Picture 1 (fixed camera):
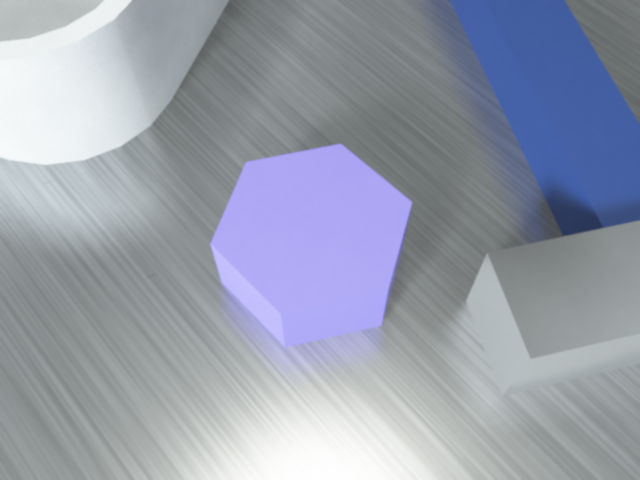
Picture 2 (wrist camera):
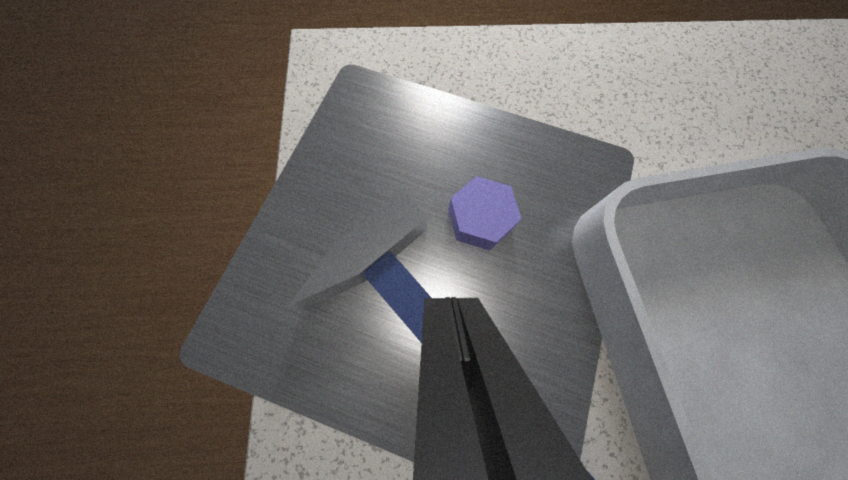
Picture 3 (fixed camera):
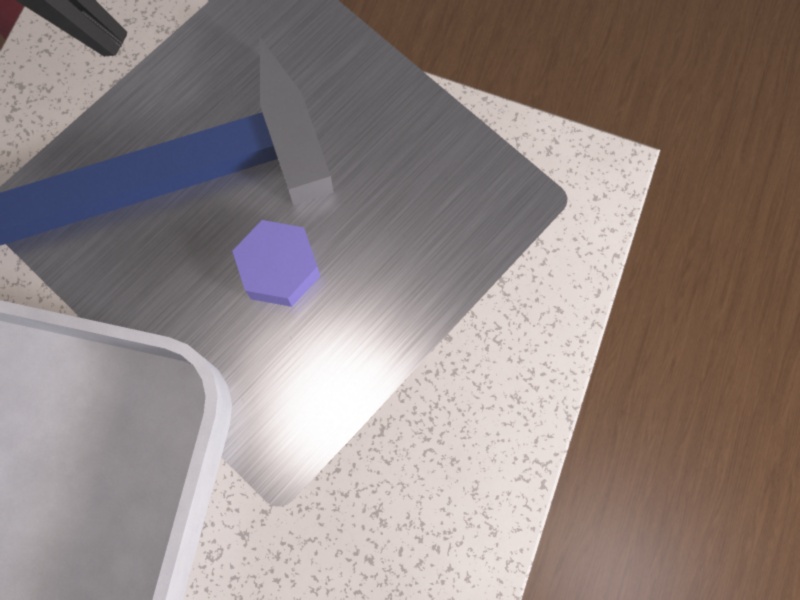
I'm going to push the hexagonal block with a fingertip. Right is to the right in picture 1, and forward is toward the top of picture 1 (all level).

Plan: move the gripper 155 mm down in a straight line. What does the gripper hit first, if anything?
The hammer
